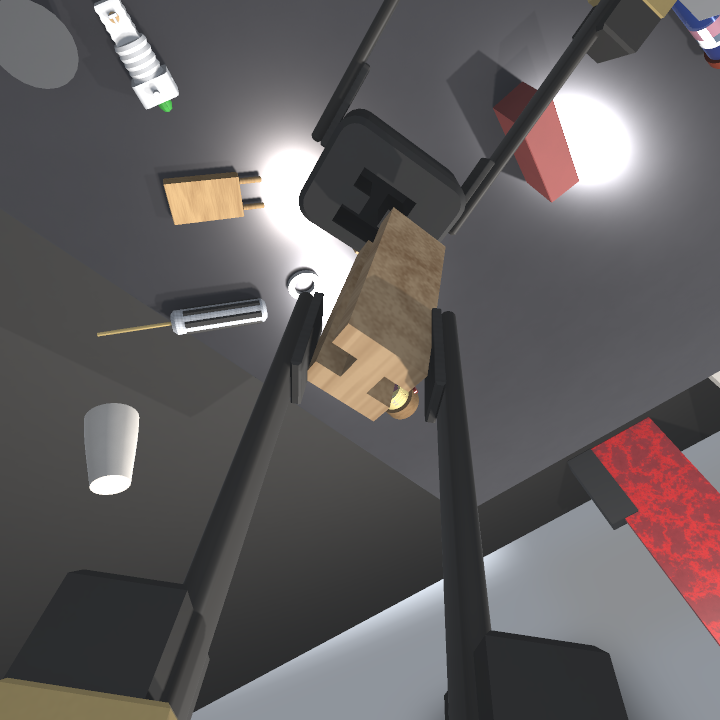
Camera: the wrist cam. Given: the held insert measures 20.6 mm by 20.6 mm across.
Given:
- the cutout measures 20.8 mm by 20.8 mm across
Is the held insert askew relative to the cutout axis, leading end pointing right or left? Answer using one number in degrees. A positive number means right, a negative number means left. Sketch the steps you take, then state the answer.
Leading end at (400, 250)
50 mm back along its center line: (371, 345)
If it were straight, that would be at (404, 325)
The difference has a component of 32.7 px left
At about 4.22 px/mm, that's 32.7 / 4.22 = 7.7 mm
Its rear end leans asin(7.7 / 50) = 9° that way, so its leading end points right
Answer: 9
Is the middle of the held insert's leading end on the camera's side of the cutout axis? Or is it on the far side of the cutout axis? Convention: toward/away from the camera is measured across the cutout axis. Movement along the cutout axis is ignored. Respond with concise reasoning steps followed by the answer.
Leading end at (400, 250), cutout at (373, 212)
Gap along the axis ≈ 13.4 mm
Pushed straight in, it lands at (399, 237)
Its miss has a component of 25.1 px away from the camera
Scale that way ≈ 2.88 px/mm
Offset = 25.1 / 2.88 = 8.7 mm
Answer: Far side
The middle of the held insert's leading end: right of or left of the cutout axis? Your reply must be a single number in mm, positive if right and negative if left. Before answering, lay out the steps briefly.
Leading end at (400, 250), cutout at (373, 212)
Gap along the axis ≈ 13.4 mm
Pushed straight in, it lands at (399, 237)
Its miss has a component of 26.4 px right
Scale that way ≈ 2.9 px/mm
Offset = 26.4 / 2.9 = 9.1 mm
Answer: 9.1
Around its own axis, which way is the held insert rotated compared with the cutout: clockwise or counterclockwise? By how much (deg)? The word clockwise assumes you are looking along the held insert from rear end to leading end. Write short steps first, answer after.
Across its leading end, its midline runs from (374, 231) to (425, 268)
Matched to the cutout, that would run from (374, 232) to (425, 268)
So it's rolled about 2° clockwise
Answer: 2 degrees clockwise
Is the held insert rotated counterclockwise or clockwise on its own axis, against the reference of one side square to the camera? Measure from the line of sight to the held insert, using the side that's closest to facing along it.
Clockwise
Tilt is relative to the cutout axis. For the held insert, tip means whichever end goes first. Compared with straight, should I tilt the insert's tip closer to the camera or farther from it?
Farther from the camera.
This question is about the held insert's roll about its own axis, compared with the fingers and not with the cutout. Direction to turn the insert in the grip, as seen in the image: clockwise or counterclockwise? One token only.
counterclockwise
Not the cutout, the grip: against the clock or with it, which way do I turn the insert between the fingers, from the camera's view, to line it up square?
against
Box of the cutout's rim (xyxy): [335, 167, 412, 252]
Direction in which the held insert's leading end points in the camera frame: [0.20, -0.63, 0.75]
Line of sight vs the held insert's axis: 28 degrees
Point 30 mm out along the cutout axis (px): (370, 241)
